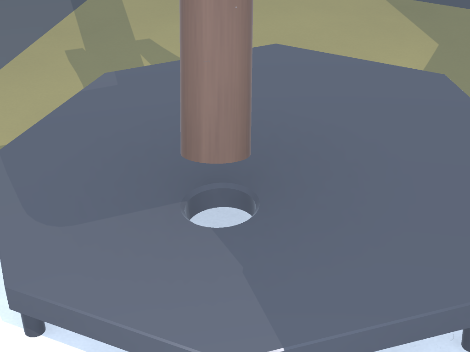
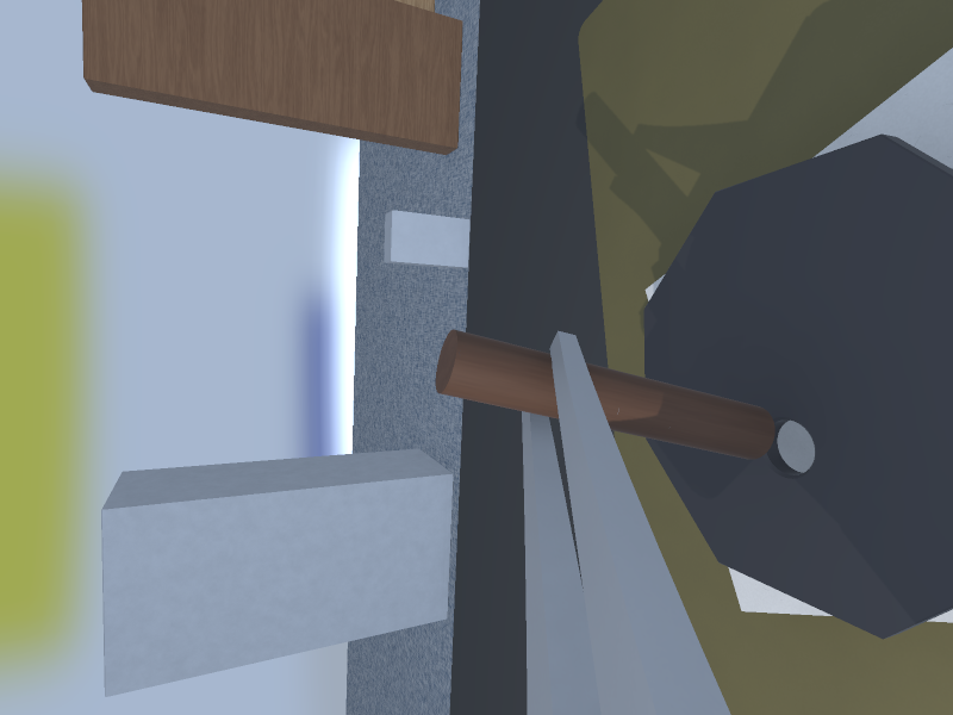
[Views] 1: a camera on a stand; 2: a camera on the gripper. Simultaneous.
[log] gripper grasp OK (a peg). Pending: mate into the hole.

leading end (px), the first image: (215, 153)
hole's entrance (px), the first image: (219, 204)
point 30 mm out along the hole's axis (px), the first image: (212, 91)
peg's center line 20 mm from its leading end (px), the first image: (216, 69)
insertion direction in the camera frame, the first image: [0.05, 0.84, 0.54]
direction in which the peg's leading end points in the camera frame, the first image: [-0.01, 0.95, 0.31]
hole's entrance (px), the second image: (786, 447)
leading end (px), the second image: (752, 432)
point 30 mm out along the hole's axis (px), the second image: (711, 457)
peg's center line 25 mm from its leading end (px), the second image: (685, 417)
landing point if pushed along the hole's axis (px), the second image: (776, 429)
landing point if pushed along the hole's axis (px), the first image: (218, 190)
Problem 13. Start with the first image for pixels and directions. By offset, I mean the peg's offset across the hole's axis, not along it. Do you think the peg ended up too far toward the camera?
No
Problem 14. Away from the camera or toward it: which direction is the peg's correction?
Toward the camera.
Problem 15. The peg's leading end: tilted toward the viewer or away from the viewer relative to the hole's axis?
toward
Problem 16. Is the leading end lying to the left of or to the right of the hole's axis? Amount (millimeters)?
0 mm
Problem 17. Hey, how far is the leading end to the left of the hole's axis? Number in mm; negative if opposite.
0
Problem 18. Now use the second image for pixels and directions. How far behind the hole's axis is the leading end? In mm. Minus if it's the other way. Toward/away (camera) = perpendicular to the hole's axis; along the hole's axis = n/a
2
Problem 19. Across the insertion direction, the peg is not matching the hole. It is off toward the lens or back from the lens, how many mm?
Back from the lens, 2 mm.
